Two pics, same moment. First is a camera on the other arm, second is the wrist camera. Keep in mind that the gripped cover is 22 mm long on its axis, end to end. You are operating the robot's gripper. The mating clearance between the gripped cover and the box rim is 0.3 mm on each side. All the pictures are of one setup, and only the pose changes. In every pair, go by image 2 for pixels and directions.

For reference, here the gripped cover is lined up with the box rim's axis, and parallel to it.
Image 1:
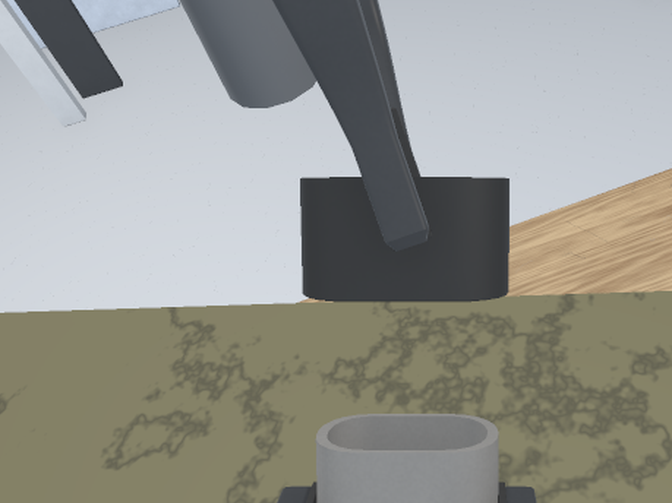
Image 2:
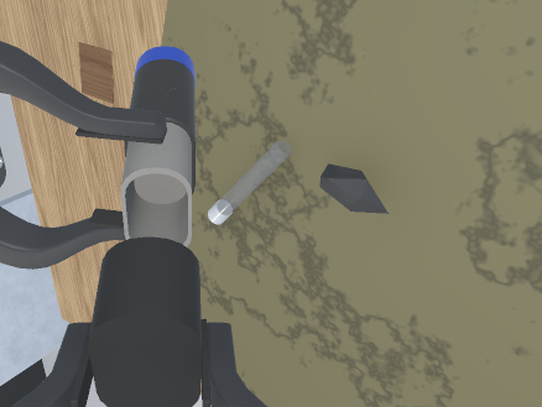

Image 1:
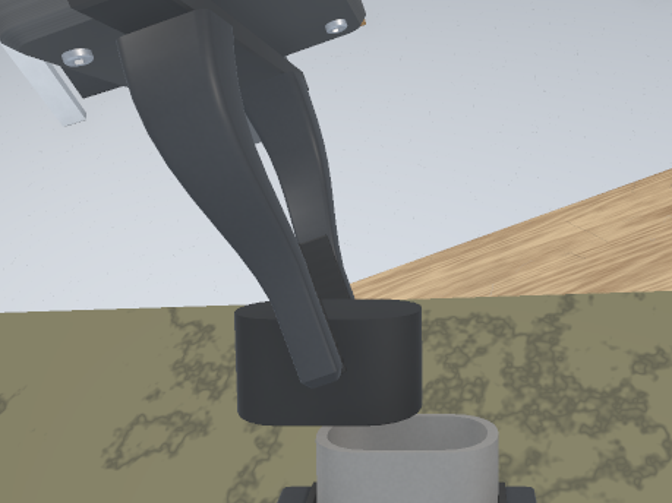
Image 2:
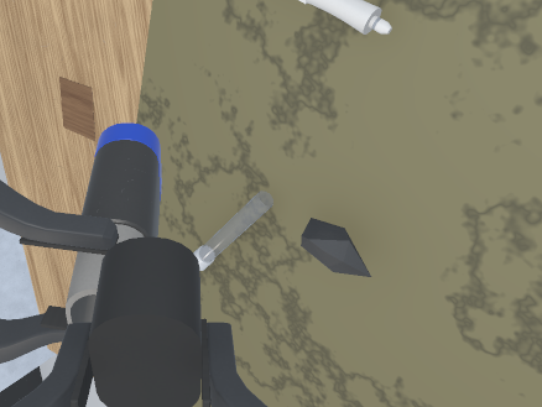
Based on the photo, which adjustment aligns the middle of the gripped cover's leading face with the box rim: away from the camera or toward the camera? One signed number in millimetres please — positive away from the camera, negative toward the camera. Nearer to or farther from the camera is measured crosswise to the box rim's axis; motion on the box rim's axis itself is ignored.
19.1
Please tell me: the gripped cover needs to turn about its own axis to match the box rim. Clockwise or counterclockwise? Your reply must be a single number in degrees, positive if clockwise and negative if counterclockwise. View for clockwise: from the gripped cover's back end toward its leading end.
0.0
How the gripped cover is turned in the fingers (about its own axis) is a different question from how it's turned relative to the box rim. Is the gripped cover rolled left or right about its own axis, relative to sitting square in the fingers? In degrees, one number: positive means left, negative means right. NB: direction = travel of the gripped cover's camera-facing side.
0.0
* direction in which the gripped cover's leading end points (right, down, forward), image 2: [0.00, -0.57, 0.82]
